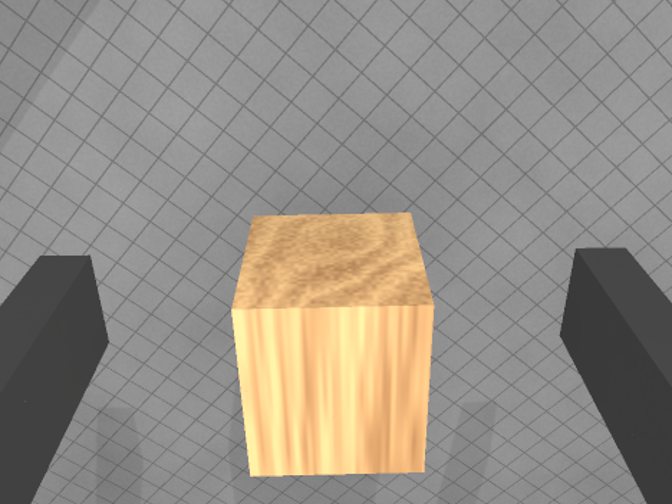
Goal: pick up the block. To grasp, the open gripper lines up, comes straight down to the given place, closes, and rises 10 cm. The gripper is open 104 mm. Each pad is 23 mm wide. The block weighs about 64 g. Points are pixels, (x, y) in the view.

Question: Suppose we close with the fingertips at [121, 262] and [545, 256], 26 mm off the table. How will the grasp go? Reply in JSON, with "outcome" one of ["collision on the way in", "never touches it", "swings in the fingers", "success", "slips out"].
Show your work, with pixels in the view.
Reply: Way in: clear.
The fingers overlap it by 21 mm from their tips.
Width at the pads: 43 mm
Once gripped, the pads press on it head-on.
Weight: about 64 g
Center of mass: [334, 338], 23 mm horizontally from the middle of where it's gripped
The pads can hold that.
Answer: {"outcome": "success"}
